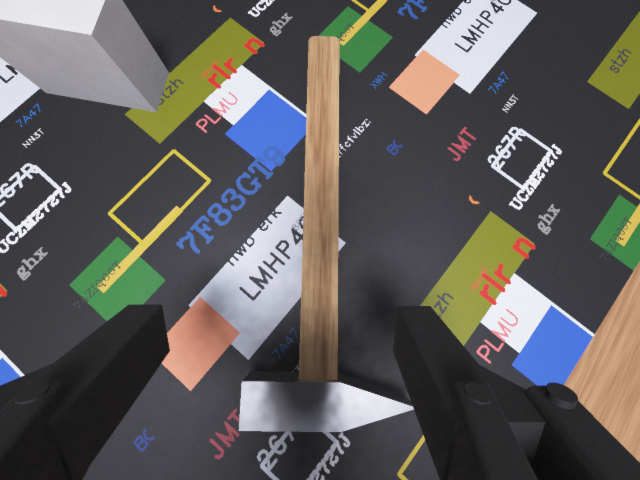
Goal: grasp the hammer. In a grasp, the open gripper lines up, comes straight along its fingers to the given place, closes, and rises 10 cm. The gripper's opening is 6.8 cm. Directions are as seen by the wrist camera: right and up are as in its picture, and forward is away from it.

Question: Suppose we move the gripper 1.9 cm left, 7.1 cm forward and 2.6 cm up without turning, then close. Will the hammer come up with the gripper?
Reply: No
